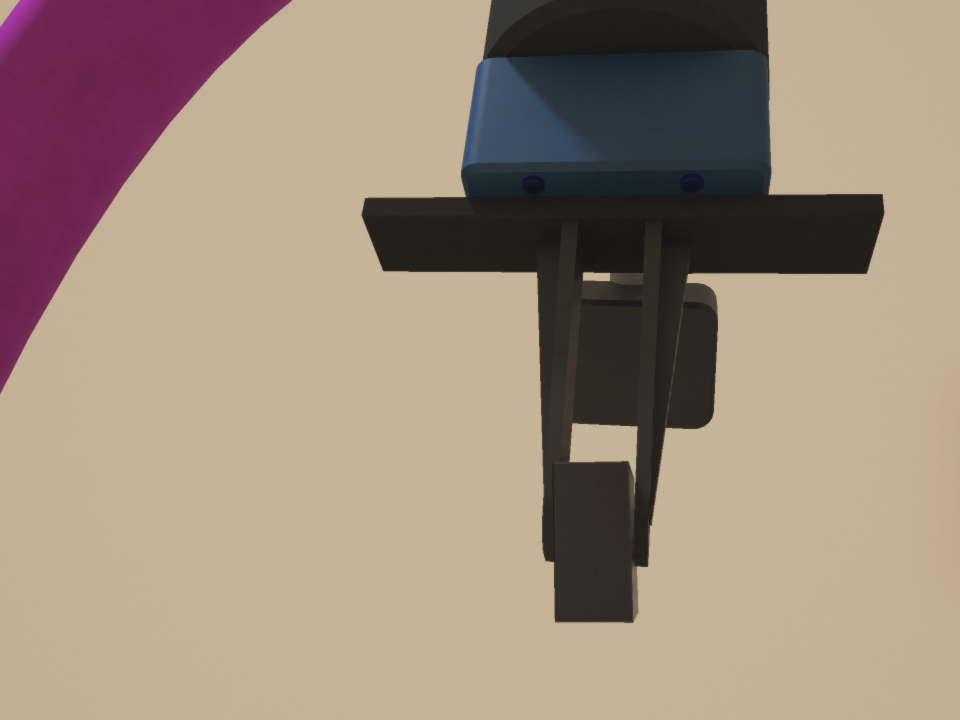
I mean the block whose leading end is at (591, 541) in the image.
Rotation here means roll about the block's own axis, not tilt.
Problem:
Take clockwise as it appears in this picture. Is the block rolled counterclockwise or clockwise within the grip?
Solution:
Counterclockwise
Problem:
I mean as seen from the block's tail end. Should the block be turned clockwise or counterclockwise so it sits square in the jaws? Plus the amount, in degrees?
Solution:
Counterclockwise, 3 degrees
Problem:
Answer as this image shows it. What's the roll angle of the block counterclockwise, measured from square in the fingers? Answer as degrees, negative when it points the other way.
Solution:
+3
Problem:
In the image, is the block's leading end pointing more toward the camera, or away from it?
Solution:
Toward
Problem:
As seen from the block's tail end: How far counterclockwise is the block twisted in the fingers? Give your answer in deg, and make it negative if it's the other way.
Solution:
-3
